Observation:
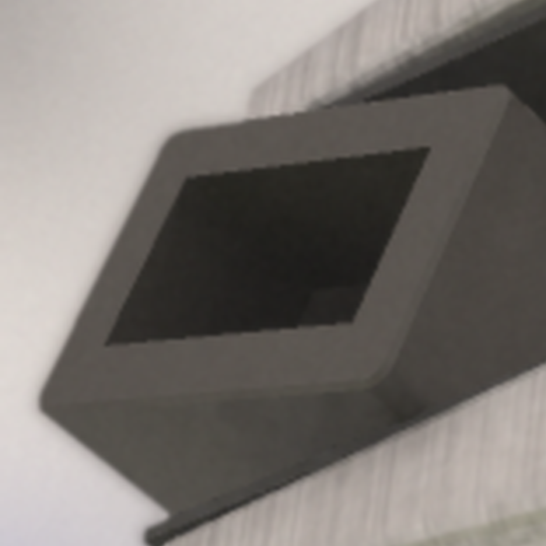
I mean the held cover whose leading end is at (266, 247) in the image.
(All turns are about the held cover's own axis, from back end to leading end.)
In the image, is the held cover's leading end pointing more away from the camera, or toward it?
toward

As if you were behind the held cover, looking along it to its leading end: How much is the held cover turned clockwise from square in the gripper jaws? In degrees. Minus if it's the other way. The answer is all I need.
-19

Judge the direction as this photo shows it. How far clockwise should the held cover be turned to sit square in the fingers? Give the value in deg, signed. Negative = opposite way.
-19
